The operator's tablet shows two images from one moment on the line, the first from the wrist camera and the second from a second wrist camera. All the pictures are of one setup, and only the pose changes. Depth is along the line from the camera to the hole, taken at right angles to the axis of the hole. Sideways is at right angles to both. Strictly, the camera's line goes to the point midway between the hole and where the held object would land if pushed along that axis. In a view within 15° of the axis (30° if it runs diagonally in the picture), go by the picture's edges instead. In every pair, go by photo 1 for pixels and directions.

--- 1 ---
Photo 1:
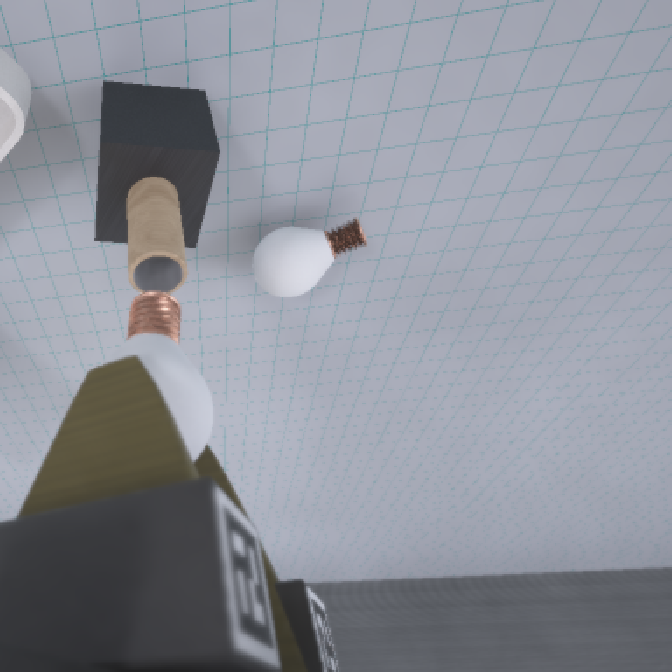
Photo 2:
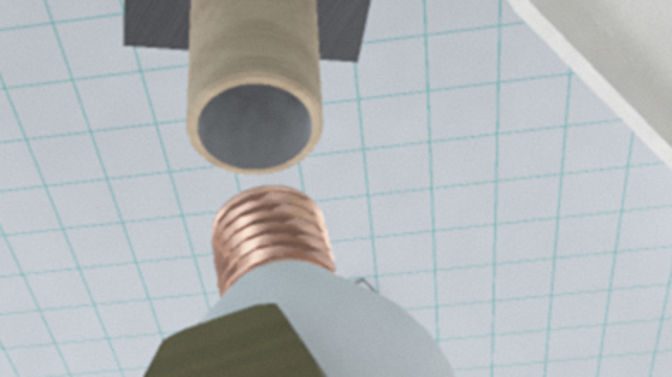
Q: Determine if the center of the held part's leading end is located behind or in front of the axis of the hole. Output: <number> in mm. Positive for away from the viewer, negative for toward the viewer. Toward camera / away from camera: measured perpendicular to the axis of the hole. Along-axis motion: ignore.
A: -2.1
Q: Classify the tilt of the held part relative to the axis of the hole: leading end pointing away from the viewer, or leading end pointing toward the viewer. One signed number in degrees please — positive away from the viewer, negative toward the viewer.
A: -5.6
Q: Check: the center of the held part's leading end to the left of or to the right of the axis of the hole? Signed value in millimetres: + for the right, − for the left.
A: -0.9
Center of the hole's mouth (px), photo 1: (158, 275)

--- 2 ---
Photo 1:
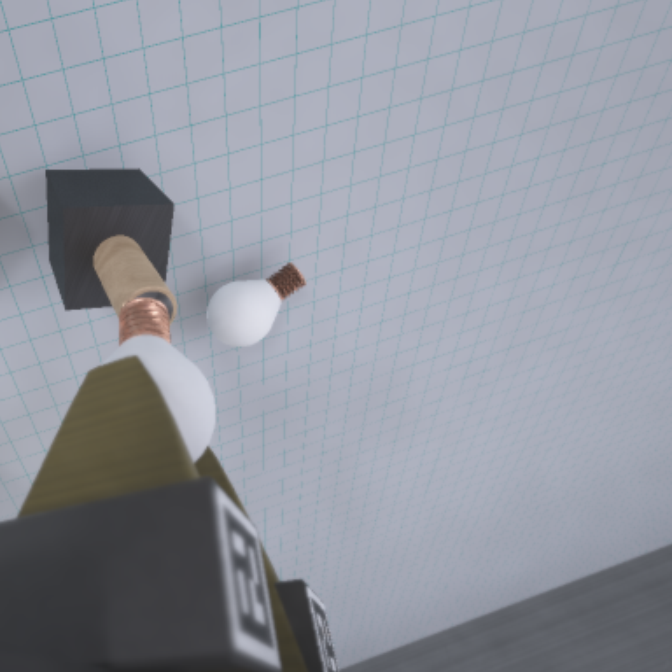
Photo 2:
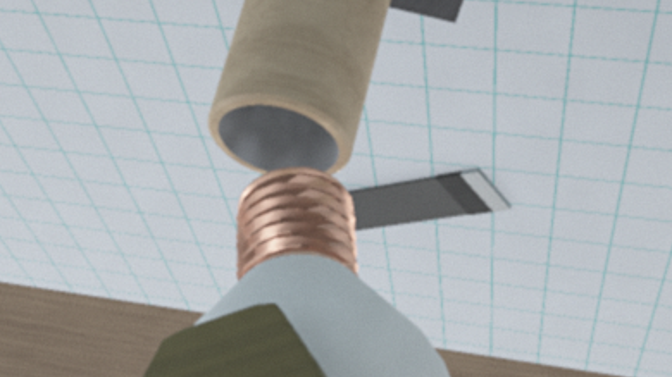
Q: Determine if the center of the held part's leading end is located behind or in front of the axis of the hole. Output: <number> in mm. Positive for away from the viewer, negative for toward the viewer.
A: -4.2
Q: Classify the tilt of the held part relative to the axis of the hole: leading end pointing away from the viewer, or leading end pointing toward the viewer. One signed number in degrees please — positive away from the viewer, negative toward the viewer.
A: -7.5
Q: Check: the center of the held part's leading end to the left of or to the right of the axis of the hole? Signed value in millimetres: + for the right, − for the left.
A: -1.2
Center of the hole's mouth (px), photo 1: (149, 313)

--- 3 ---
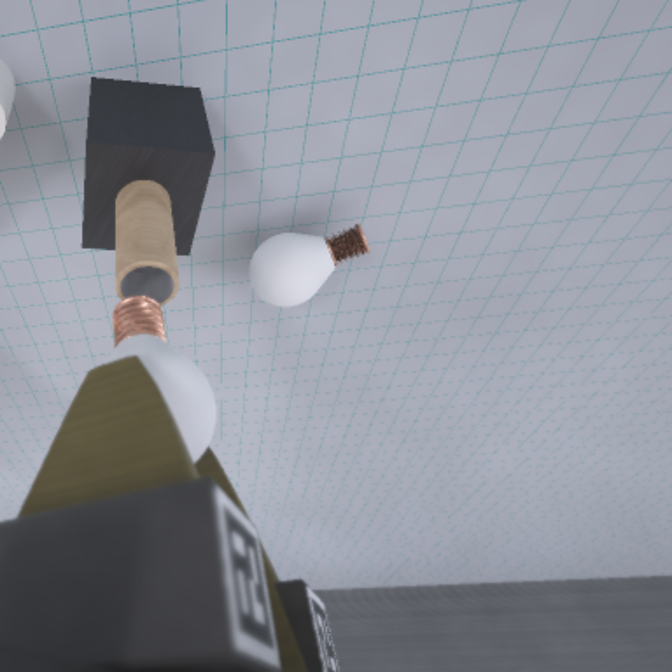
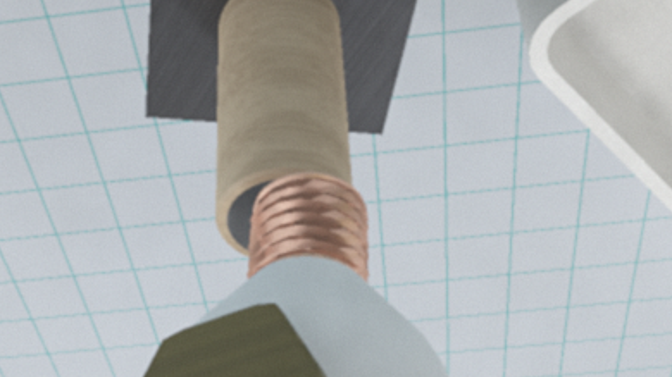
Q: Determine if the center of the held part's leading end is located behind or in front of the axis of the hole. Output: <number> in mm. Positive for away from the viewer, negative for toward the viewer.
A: +4.8
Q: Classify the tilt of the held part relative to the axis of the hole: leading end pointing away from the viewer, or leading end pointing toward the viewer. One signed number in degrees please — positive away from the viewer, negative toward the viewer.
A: -1.7
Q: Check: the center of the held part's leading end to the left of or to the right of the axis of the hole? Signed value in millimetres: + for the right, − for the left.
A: -2.6
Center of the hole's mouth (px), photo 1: (147, 287)

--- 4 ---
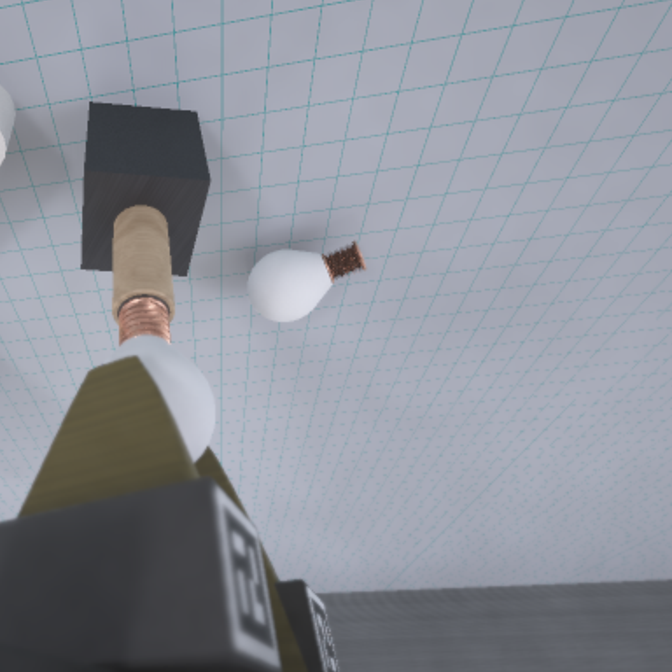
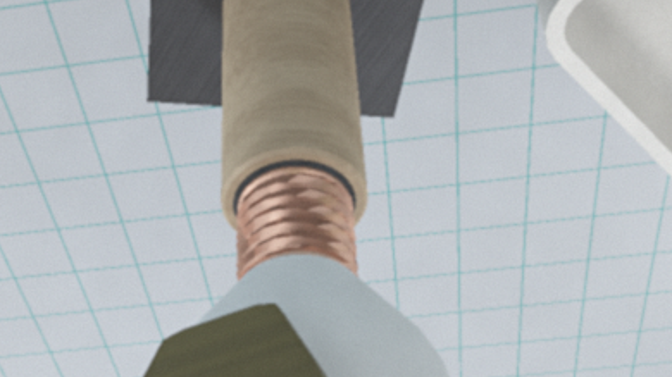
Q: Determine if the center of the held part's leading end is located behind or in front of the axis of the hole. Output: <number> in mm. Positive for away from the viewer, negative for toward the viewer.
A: 0.0
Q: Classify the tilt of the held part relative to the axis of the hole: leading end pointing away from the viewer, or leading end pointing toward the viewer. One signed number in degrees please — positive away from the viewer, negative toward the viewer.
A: 0.0
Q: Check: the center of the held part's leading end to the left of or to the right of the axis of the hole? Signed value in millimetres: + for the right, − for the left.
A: 0.0
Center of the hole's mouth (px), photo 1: (143, 313)

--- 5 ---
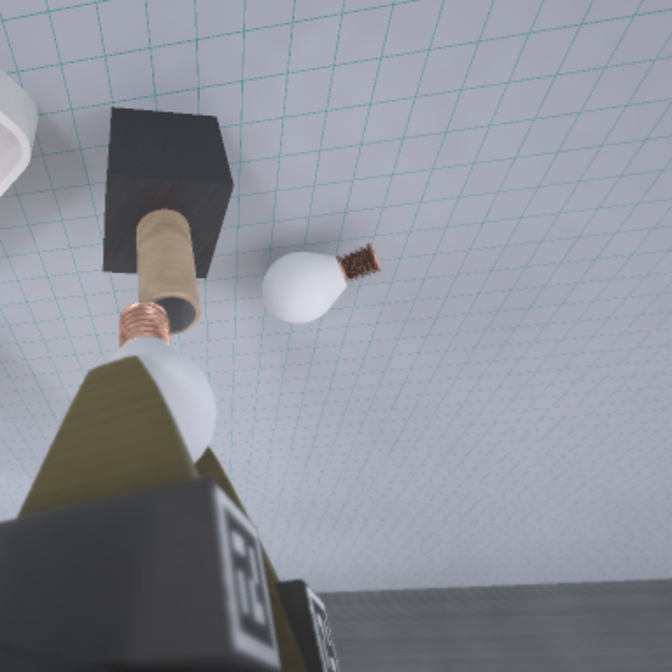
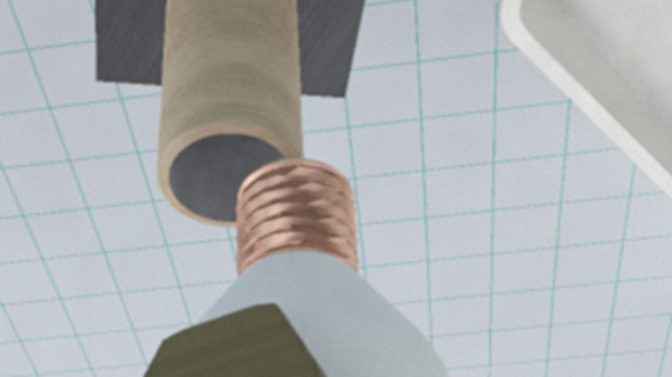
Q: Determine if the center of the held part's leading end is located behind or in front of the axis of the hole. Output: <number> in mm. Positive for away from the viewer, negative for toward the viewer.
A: -1.3
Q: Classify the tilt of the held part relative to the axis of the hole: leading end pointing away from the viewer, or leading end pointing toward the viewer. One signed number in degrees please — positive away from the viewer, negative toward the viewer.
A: +3.2
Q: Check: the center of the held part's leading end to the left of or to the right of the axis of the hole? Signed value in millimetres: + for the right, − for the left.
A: -6.4
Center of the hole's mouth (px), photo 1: (170, 315)
